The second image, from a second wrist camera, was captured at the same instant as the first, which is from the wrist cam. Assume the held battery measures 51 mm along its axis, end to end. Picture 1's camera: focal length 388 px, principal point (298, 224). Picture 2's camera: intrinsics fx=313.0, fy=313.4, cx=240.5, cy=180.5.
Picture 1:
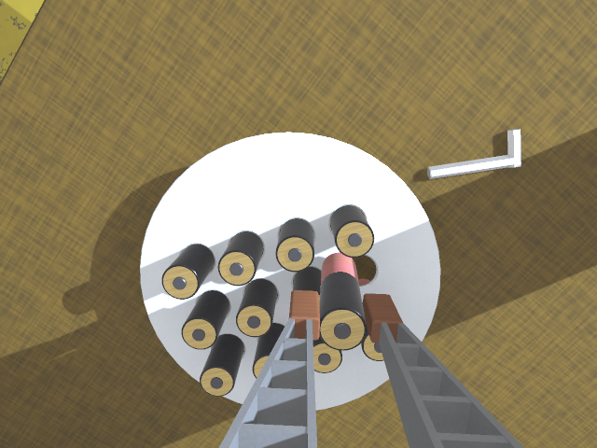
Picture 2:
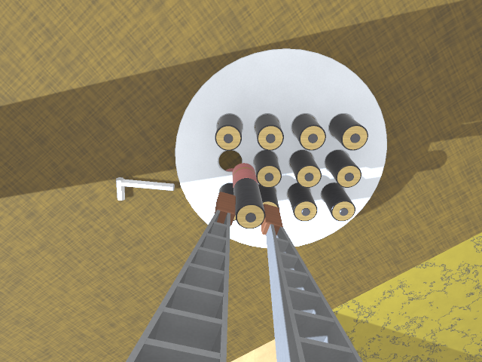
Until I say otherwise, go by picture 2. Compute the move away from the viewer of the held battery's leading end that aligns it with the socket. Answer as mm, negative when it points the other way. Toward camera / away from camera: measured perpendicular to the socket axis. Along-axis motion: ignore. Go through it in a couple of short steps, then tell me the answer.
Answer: Picture 2: tip at (243, 173), socket at (230, 161)
Picture 1: tip at (338, 268), socket at (359, 271)
Let g be the gap along the axis, d the offset away from picture 2's camera, and s the offset to the right in picture 2
s ≈ 8.5 mm
In picture 2 it looks 6.5 mm out along the axis: 0.36 g + 0.93 d - 0.06 s = 6.5
In picture 1 it looks -3.9 mm out along the axis: 0.39 g - 0.91 d - 0.12 s = -3.9
Solving: g = 5.4 mm, d = 5.5 mm
Answer: -5.5
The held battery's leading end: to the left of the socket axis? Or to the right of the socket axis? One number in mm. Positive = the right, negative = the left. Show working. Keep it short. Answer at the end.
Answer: Tip at (243, 173), socket at (230, 161)
Gap along the axis ≈ 5.4 mm
Pushed straight in, it lands at (243, 170)
Its miss has a component of 13.5 px to the right
Scale that way ≈ 1.58 px/mm
Offset = 13.5 / 1.58 = 8.5 mm
Answer: +8.5
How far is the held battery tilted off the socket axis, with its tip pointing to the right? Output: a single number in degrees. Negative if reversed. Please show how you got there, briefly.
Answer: Tip at (243, 173)
50 mm back along its center line: (250, 216)
If it were straight, that would be at (244, 215)
The difference has a component of 6.2 px to the right
At about 2.1 px/mm, that's 6.2 / 2.1 = 3.0 mm
Its tail end leans asin(3.0 / 50) = 3° that way, so its tip points to the left
Answer: -3
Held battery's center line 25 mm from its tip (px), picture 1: (340, 293)
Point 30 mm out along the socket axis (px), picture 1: (370, 302)
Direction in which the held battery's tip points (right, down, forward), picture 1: [0.08, -0.25, 0.96]
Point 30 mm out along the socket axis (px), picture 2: (228, 181)
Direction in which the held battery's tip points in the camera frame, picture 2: [-0.06, -0.43, 0.90]
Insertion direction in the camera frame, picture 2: [0.00, -0.42, 0.91]
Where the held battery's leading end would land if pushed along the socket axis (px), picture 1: (337, 263)
